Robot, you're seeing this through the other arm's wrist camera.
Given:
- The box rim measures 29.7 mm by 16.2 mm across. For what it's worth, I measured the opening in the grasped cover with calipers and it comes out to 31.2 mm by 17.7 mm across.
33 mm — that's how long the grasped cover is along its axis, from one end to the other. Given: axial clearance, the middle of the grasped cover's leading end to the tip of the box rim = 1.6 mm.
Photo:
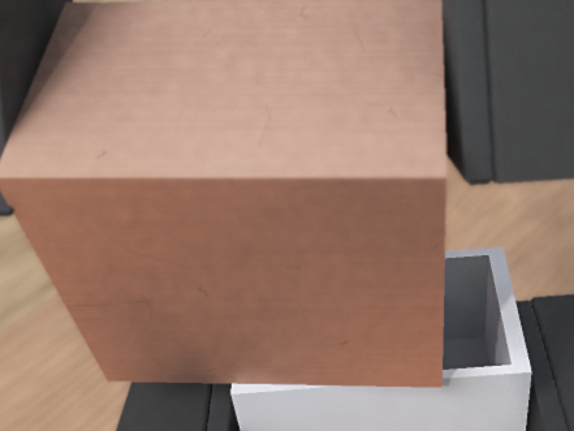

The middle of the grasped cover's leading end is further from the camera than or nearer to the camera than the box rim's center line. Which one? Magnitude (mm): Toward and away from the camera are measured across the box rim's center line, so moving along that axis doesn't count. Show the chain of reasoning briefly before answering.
Leading end at [283, 297], box rim at [376, 315]
Gap along the axis ≈ 1.6 mm
Pushed straight on, it lands at [284, 306]
Its miss has a component of 21.7 px further from the camera
Scale that way ≈ 7.6 px/mm
Offset = 21.7 / 7.6 = 2.9 mm
Answer: Further, 2.9 mm
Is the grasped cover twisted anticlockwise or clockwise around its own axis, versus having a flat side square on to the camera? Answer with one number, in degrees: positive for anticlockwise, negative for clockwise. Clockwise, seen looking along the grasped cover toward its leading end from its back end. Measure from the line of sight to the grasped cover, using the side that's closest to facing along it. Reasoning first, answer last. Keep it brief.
Across its leading end, its midline runs from [130, 295] to [440, 299]
Square to the camera, that would run from [126, 336] to [432, 259]
So it's rolled about 17° clockwise
Answer: -17
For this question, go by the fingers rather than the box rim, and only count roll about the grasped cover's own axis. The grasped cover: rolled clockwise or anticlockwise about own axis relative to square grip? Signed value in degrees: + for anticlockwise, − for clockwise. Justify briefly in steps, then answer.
Across its leading end, its midline runs from [130, 295] to [440, 299]
Square in the fingers, that would run from [127, 308] to [439, 286]
So it's rolled about 5° clockwise
Answer: -5
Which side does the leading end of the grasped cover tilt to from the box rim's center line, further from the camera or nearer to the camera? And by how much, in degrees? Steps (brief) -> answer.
If it were straight, the grasped cover would be seen about 39° from end-on
It's seen about 32° from end-on
Its back end leans 39 - 32 = 7° nearer to the camera, so its leading end points further from the camera
Answer: Further, 7°
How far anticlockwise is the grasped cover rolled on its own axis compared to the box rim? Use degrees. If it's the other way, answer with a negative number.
-6
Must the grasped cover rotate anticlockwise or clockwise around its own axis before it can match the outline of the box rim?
Anticlockwise
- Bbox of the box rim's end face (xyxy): [230, 247, 531, 394]
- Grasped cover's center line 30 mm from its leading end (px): [240, 105]
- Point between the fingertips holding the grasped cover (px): [253, 180]
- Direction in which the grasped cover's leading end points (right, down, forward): [0.06, 0.69, 0.72]
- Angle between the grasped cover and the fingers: 42°
